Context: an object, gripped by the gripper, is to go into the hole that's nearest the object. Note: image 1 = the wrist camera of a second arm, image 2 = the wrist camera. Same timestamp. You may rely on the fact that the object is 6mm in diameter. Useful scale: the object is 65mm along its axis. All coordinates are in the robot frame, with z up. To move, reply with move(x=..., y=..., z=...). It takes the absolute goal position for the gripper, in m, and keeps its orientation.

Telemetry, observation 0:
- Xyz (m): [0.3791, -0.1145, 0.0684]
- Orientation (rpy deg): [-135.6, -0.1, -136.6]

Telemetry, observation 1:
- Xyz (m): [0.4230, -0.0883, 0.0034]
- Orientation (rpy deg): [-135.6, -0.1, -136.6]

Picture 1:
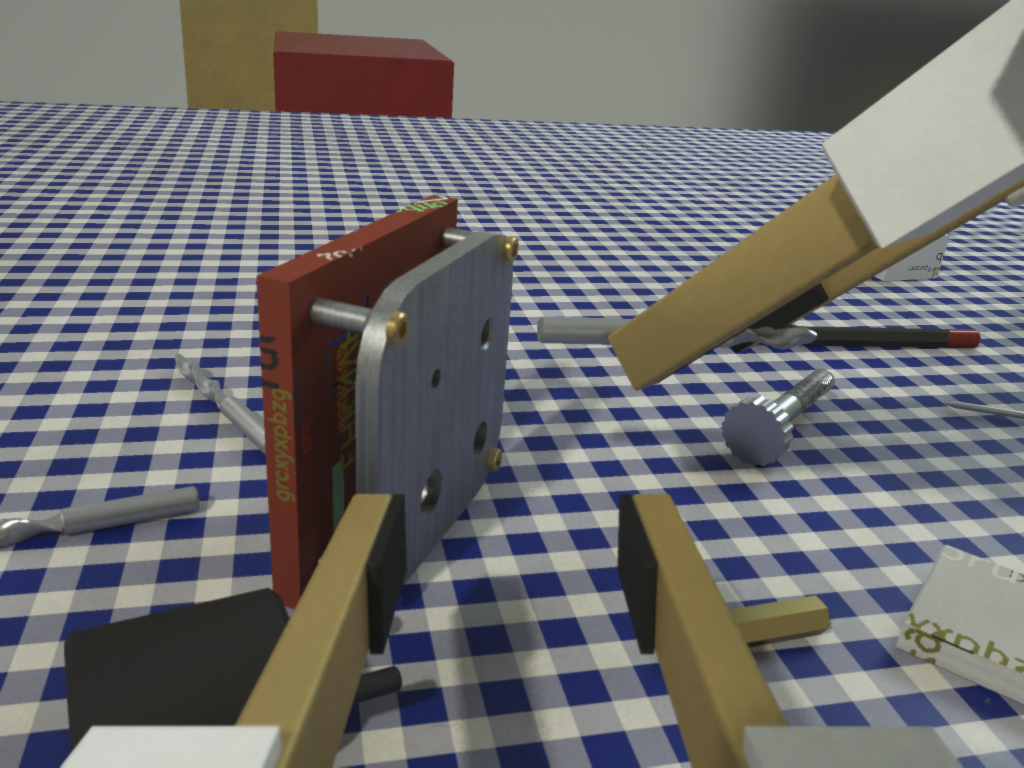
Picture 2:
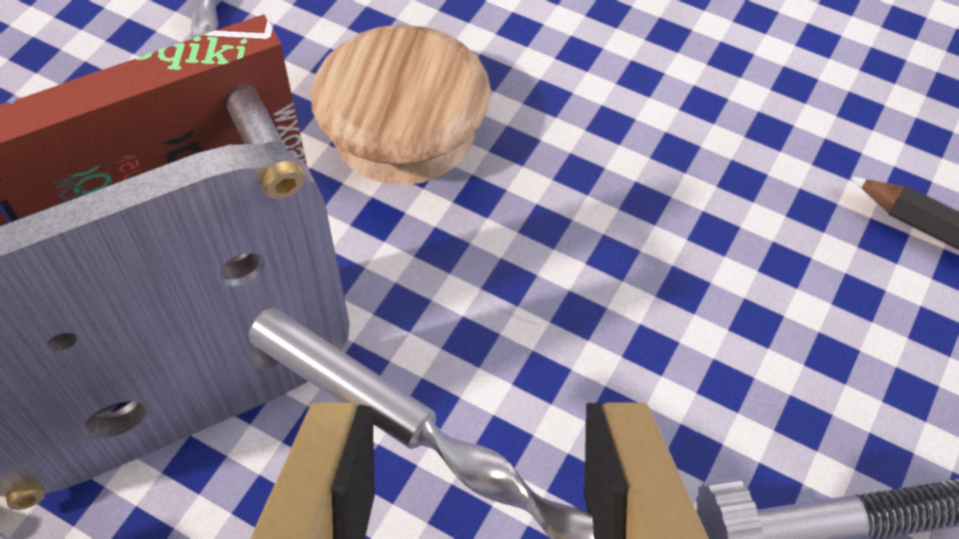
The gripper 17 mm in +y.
move(x=0.4230, y=-0.0713, z=0.0034)
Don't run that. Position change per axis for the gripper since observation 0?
[0.0439, 0.0262, -0.0650]
